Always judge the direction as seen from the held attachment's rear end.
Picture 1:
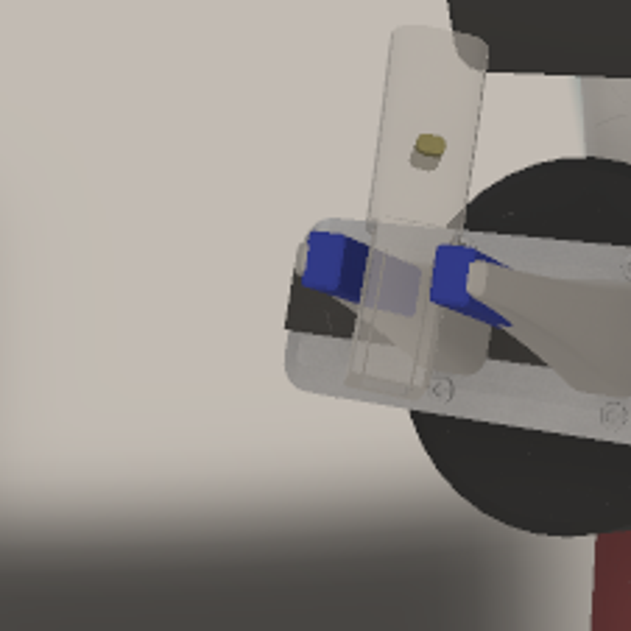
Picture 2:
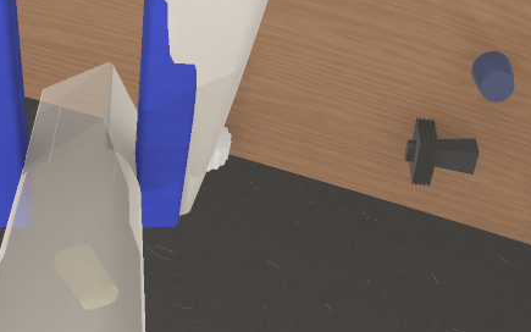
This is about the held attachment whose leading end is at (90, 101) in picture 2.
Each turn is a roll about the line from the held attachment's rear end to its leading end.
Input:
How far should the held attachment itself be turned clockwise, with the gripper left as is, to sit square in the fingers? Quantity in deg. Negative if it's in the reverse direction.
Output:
26
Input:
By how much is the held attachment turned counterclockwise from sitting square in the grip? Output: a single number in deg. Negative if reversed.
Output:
26
